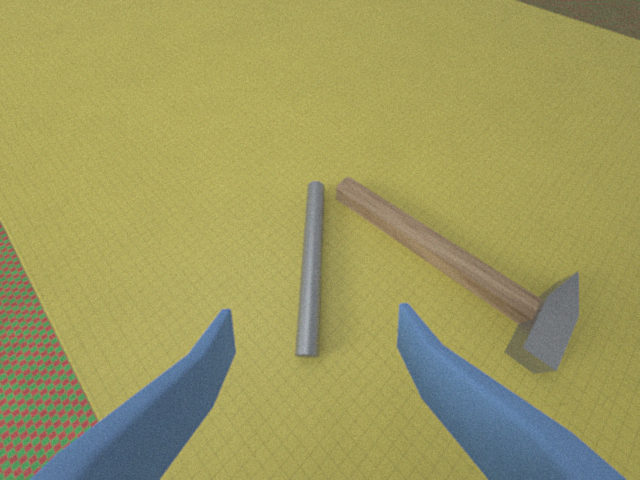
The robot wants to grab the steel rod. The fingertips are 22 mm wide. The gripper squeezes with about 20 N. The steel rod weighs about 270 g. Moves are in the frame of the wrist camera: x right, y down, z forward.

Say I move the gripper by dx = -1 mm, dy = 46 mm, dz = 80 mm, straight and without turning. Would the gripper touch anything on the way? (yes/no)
yes

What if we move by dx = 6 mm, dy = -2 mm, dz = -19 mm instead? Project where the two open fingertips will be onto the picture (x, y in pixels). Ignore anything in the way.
[233, 343] and [429, 336]

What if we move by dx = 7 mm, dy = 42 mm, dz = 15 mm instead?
[258, 407] and [404, 402]

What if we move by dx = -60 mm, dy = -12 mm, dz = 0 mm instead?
[93, 304] and [259, 299]

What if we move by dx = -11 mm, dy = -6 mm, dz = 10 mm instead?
[216, 312] and [368, 307]
